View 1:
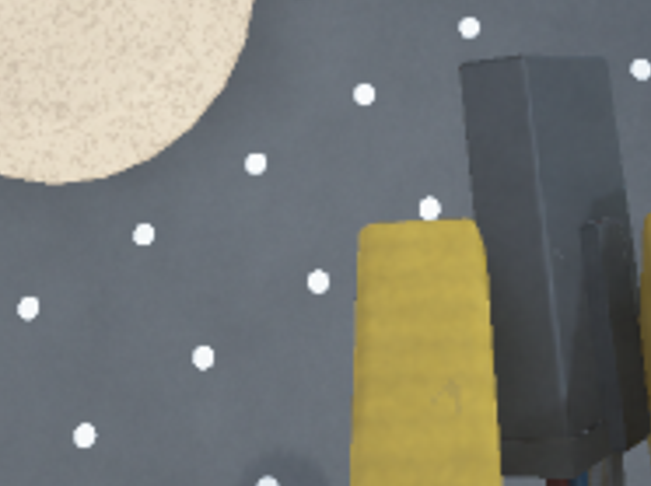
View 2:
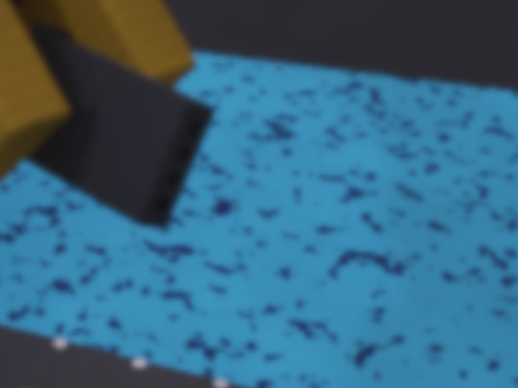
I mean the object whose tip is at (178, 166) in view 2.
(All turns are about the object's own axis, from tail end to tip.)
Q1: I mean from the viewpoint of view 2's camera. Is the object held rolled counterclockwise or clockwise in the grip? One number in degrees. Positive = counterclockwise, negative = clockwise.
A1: -29.4
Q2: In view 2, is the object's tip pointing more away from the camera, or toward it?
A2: Toward
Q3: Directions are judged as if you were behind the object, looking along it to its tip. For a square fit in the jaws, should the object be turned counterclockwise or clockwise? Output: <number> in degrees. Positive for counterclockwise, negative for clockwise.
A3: -29.4
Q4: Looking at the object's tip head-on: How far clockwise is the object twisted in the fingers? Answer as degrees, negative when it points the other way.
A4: 29.4
